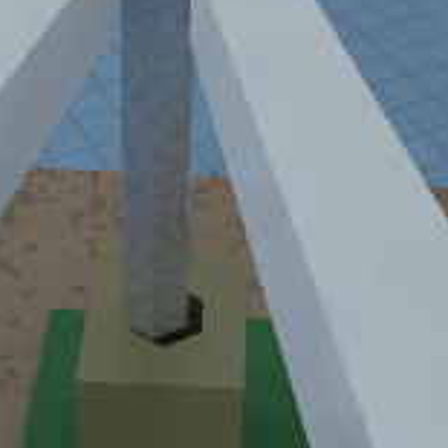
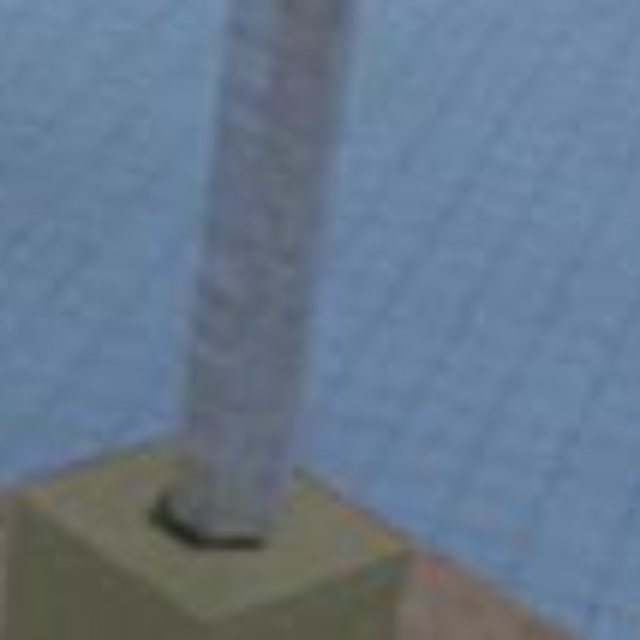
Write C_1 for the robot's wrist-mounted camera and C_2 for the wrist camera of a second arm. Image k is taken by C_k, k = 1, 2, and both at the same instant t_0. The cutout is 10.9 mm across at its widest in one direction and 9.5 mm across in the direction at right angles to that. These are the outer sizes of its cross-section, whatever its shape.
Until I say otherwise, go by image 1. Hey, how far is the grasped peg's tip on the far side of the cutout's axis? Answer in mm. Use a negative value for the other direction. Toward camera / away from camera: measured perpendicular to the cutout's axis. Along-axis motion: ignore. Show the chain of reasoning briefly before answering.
Image 1: bottom at [155, 311], cutout at [166, 314]
Image 2: bottom at [227, 513], cutout at [211, 519]
Let g be the gap along the axis, d the offset away from image 1's camera, and s the offset to the right in image 1
s ≈ -1.4 mm
In image 1 it looks 0.3 mm out along the axis: 0.68 g + 0.73 d = 0.3
In image 2 it looks 0.6 mm out along the axis: 0.87 g - 0.32 d - 0.37 s = 0.6
Solving: g = 0.2 mm, d = 0.2 mm
So: 0.2
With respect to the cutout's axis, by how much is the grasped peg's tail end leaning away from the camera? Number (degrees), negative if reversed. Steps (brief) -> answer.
If it were straight, the grasped peg would be seen about 43° from end-on
It's seen about 43° from end-on
Its tail end leans 43 - 43 = 0°
So: 0
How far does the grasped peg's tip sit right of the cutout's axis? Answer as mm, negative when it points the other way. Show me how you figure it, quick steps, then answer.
Bottom at [155, 311], cutout at [166, 314]
Gap along the axis ≈ 0.1 mm
Pushed straight in, it lands at [155, 312]
Its miss has a component of 10.9 px left
Scale that way ≈ 7.61 px/mm
Offset = 10.9 / 7.61 = 1.4 mm
So: -1.4
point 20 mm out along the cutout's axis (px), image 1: [168, 198]
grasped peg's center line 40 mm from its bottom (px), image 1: [158, 64]
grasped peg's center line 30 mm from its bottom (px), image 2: [275, 150]
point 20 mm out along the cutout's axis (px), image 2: [242, 281]
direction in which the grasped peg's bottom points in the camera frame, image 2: [-0.09, 0.87, 0.49]
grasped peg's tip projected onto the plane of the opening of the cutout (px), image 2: [227, 515]
